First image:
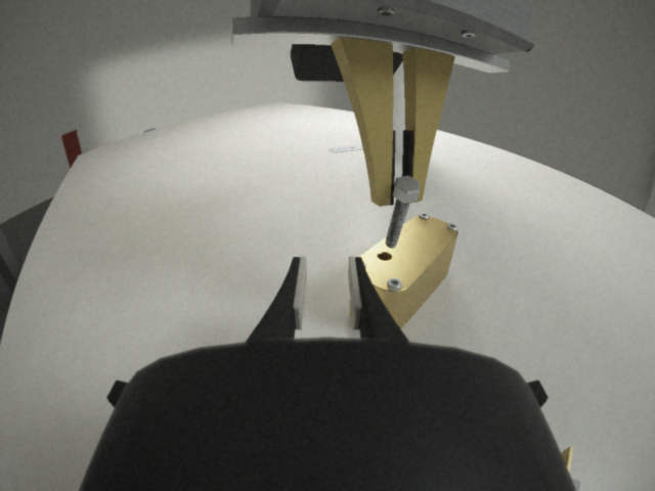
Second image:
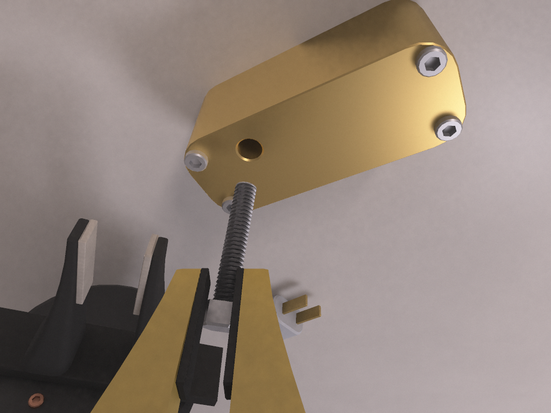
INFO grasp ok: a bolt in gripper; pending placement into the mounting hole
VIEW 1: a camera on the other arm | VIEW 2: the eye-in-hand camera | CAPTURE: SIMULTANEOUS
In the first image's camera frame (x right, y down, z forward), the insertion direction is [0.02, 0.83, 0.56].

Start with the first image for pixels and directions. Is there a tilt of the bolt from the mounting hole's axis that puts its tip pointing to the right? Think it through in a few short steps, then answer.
Tip at (390, 243)
30 mm back along its center line: (403, 198)
If it were straight, that would be at (397, 184)
The difference has a component of 7.6 px to the right
At about 2.44 px/mm, that's 7.6 / 2.44 = 3.1 mm
Its rear end leans asin(3.1 / 30) = 6° that way, so its tip points to the left
So: No
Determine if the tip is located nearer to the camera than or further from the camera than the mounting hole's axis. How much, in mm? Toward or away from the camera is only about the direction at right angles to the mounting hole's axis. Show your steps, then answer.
The first image: tip at (390, 243), mounting hole at (384, 256)
The second image: tip at (246, 186), mounting hole at (249, 150)
Let g be the gap along the axis, d the offset away from the first image's camera, and s the offset to the right in the first image
s ≈ 2.4 mm
In the first image it looks 6.1 mm out along the axis: 0.81 g + 0.59 d - 0.01 s = 6.1
In the second image it looks 9.9 mm out along the axis: 0.6 g - 0.74 d + 0.31 s = 9.9
Solving: g = 10.4 mm, d = -3.9 mm
So: 3.9 mm nearer
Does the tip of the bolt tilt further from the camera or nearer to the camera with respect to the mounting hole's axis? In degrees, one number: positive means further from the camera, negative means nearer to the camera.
19
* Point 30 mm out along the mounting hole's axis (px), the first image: (390, 201)
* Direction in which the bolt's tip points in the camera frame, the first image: [-0.01, 0.59, 0.81]
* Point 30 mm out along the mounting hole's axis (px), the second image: (237, 228)
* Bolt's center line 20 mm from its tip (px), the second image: (233, 255)
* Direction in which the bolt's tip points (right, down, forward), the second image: [0.13, -0.89, 0.44]
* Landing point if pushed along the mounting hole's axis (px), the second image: (249, 163)
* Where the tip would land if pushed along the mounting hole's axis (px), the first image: (388, 261)
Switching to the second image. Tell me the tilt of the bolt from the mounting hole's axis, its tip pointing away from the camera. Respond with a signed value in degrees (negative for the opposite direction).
-20
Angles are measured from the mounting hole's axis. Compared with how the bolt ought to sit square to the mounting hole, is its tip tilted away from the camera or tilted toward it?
Toward it
